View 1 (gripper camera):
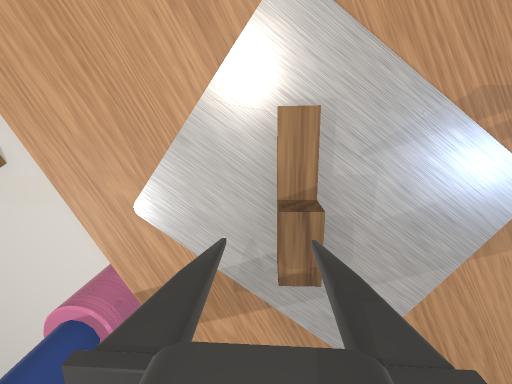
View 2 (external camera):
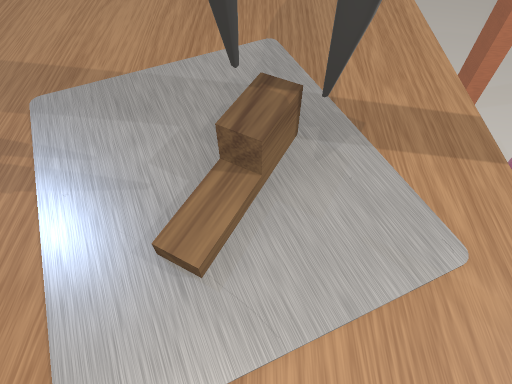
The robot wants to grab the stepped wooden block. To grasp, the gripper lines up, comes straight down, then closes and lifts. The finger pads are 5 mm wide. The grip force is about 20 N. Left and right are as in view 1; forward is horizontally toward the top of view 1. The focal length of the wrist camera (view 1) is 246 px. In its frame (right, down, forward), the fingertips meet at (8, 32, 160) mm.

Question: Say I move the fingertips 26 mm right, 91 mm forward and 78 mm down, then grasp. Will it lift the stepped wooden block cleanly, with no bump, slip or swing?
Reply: No

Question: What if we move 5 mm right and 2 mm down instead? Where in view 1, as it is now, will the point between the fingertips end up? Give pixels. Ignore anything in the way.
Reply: (275, 240)

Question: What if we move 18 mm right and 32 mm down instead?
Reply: (291, 224)
